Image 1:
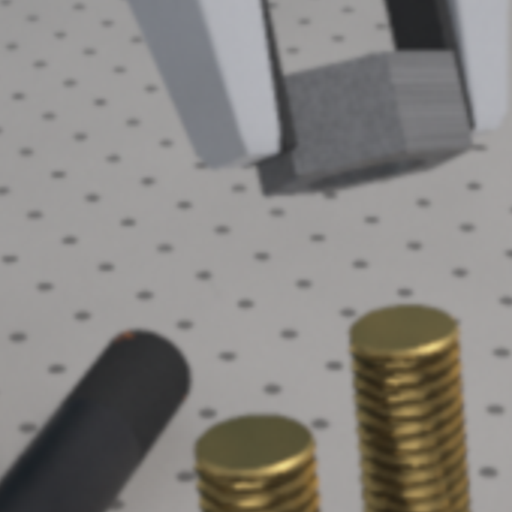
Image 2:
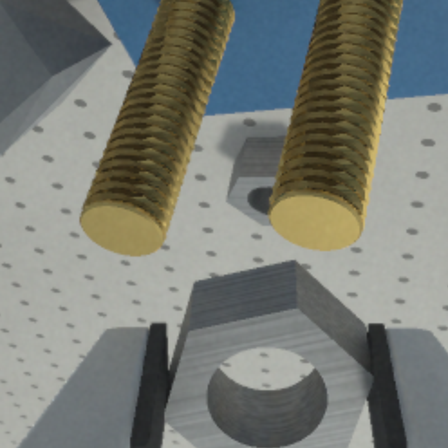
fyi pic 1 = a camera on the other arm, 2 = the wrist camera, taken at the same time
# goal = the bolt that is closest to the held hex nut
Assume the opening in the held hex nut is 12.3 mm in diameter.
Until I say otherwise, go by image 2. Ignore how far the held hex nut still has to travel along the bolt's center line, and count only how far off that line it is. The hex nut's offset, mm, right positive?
-2 mm
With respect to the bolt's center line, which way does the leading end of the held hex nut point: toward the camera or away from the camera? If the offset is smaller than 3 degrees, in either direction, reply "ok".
Away
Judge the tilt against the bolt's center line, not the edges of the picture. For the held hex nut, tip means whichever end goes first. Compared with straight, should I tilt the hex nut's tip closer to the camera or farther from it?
Closer to the camera.
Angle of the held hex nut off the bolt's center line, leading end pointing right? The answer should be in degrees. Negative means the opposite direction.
-7
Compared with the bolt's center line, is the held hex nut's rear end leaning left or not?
No
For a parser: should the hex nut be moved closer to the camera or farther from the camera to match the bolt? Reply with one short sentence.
It should be moved farther from the camera.
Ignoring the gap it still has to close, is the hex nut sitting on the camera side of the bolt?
Yes
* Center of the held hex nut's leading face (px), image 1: (367, 173)
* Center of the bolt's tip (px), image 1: (403, 326)
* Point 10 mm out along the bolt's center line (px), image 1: (396, 239)
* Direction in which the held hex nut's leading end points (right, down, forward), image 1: [0.20, 0.97, -0.17]
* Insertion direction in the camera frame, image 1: [0.09, 0.94, 0.33]
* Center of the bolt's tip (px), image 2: (314, 224)
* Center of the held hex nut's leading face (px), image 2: (266, 343)
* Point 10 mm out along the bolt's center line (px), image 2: (300, 293)
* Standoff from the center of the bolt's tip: 18 mm
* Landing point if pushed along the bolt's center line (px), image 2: (295, 216)
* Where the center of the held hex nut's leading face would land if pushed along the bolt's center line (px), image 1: (380, 331)
